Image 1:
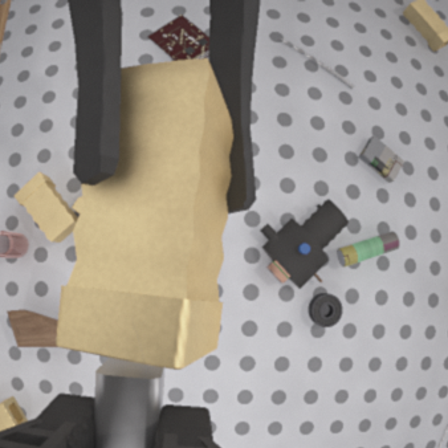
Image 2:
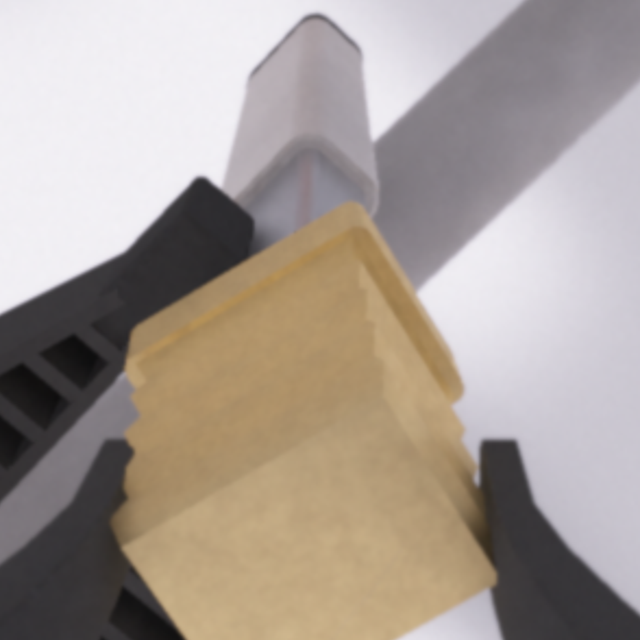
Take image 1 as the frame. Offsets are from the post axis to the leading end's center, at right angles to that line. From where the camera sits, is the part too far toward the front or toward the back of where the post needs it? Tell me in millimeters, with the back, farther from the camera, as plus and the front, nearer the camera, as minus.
-1.4 mm
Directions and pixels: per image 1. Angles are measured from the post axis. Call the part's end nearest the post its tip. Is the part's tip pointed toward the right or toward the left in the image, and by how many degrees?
Toward the left, 3°
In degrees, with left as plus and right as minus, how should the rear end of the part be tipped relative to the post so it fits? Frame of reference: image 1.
+3°
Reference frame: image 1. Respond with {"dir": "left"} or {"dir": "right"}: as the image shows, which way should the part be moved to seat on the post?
{"dir": "left"}
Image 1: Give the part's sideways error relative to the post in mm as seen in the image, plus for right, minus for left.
+2.0 mm
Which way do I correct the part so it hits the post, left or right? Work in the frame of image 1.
left
